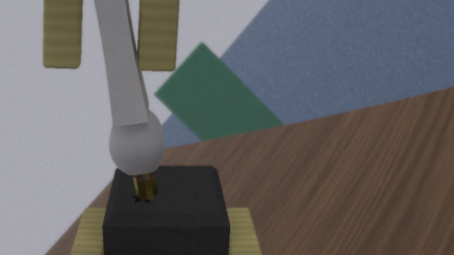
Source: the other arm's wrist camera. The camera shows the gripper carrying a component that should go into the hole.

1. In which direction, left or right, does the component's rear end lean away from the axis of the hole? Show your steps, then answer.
Tip at [147, 196]
30 mm back along its center line: [124, 74]
If it were straight, that would be at [145, 72]
The difference has a component of 21.1 px left
At about 4.64 px/mm, that's 21.1 / 4.64 = 4.5 mm
Its rear end leans asin(4.5 / 30) = 9° that way, so its tip points right
Final answer: left

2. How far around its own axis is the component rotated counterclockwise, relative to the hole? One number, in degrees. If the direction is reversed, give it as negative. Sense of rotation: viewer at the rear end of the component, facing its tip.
2

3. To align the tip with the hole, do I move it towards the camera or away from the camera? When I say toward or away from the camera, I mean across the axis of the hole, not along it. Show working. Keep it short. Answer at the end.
Tip at [147, 196], hole at [142, 197]
Gap along the axis ≈ 4.9 mm
Pushed straight in, it lands at [147, 214]
Its miss has a component of 16.6 px towards the camera
Scale that way ≈ 1.95 px/mm
Offset = 16.6 / 1.95 = 8.5 mm
Final answer: away

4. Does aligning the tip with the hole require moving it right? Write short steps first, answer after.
Tip at [147, 196], hole at [142, 197]
Gap along the axis ≈ 4.9 mm
Pushed straight in, it lands at [147, 214]
Its miss has a component of 4.8 px right
Scale that way ≈ 4.07 px/mm
Offset = 4.8 / 4.07 = 1.2 mm
Final answer: no

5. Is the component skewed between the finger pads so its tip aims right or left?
right
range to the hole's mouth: 12.6 cm
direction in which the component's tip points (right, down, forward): [0.15, 0.97, 0.21]
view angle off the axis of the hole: 62 degrees
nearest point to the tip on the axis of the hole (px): [142, 180]
